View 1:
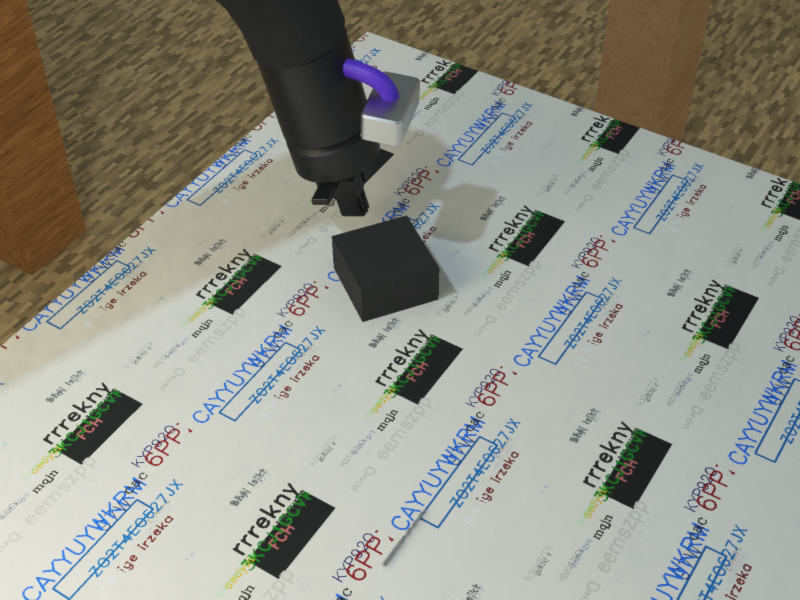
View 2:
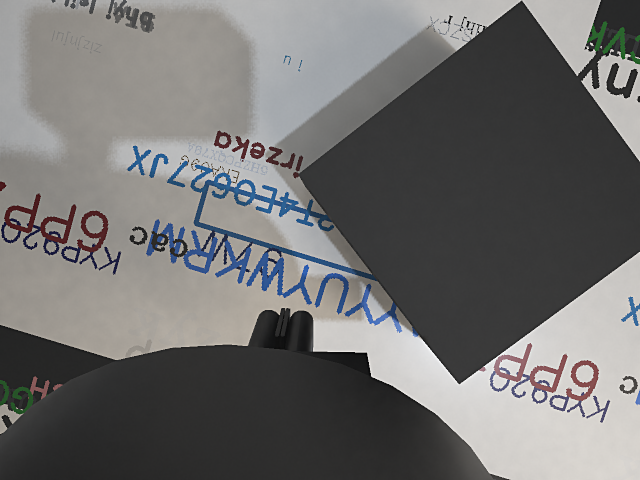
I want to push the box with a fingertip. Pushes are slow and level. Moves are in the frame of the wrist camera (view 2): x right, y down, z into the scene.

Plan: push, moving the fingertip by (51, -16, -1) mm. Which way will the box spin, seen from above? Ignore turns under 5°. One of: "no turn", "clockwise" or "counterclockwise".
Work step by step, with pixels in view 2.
The push goes from (286, 344) to (473, 286).
In view 2, it goes mostly right.
The center of mass is at (463, 200). Projected to the push's height, it's at (474, 199).
The push's line passes below the center of mass.
Pushing right, below the center of mass, turns it counterclockwise.
Answer: counterclockwise
